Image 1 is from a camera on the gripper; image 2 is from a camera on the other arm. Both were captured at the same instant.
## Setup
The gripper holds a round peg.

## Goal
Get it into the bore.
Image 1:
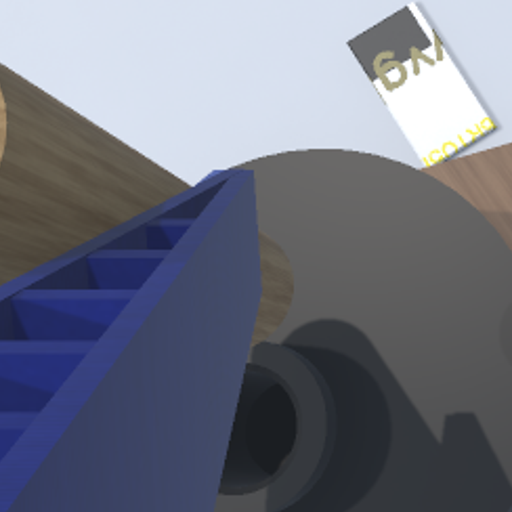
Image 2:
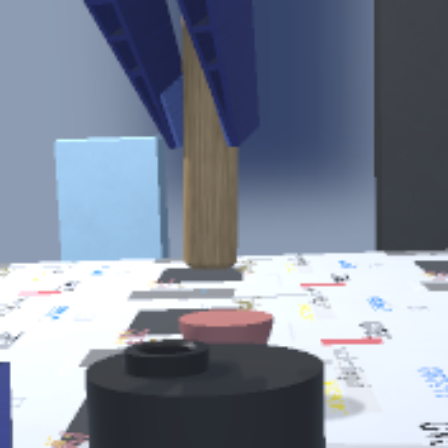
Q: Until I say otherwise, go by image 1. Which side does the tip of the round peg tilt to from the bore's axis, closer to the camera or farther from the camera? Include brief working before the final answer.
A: Tip at (234, 289)
50 mm back along its center line: (110, 236)
If it were straight, that would be at (93, 239)
The difference has a component of 16.0 px closer to the camera
At about 9.2 px/mm, that's 16.0 / 9.2 = 1.7 mm
Its tail end leans asin(1.7 / 50) = 2° that way, so its tip points farther from the camera
Final answer: Farther
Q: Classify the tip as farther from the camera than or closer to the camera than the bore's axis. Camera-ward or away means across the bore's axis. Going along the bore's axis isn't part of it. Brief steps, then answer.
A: Image 1: tip at (234, 289), bore at (237, 428)
Image 2: tip at (210, 267), bore at (166, 347)
Let g be the gap along the axis, d the offset away from image 1's camera, and s the offset downward in image 1
s ≈ -20.1 mm
In image 1 it looks 2.0 mm out along the axis: 0.29 g + 0.95 d + 0.15 s = 2.0
In image 2 it looks 26.7 mm out along the axis: 0.98 g + 0.15 d - 0.14 s = 26.7
Solving: g = 24.7 mm, d = -2.3 mm
Final answer: Closer
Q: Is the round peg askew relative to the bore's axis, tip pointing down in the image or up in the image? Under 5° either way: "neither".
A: neither
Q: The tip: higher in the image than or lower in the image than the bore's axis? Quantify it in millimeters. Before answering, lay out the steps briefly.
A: Tip at (234, 289), bore at (237, 428)
Gap along the axis ≈ 24.7 mm
Pushed straight in, it lands at (279, 305)
Its miss has a component of 128.2 px up in the image
Scale that way ≈ 6.38 px/mm
Offset = 128.2 / 6.38 = 20.1 mm
Final answer: Higher, 20.1 mm
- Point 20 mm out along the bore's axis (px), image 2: (163, 288)
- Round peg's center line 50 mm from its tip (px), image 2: (210, 116)
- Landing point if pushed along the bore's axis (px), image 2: (212, 338)
